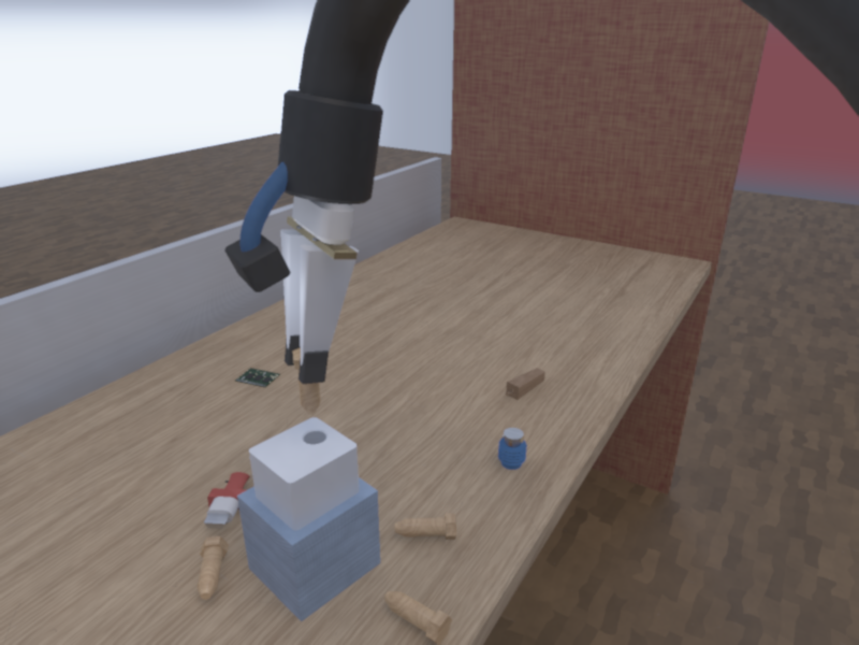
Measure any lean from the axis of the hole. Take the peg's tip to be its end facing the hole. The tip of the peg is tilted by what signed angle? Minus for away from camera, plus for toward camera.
-5.3°

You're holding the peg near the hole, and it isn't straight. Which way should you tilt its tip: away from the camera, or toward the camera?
toward

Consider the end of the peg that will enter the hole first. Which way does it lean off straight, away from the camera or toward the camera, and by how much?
Away from the camera, 5.3°

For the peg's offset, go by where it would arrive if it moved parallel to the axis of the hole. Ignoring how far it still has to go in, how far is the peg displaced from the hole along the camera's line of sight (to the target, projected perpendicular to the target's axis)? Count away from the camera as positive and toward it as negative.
+4.0 mm

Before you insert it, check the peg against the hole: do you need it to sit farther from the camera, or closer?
Closer

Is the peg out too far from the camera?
Yes
